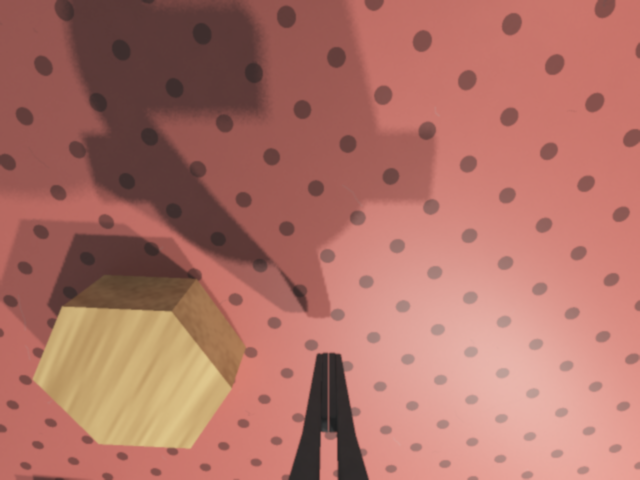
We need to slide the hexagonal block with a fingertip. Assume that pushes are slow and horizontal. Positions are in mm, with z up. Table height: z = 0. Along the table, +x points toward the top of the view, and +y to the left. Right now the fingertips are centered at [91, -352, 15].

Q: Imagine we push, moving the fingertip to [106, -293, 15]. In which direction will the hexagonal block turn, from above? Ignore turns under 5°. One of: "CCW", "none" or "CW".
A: CCW

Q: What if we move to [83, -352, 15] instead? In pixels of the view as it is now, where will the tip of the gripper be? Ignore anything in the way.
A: [327, 374]

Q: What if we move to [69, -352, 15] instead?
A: [328, 401]

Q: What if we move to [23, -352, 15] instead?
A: [327, 479]

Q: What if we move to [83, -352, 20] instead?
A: [328, 383]
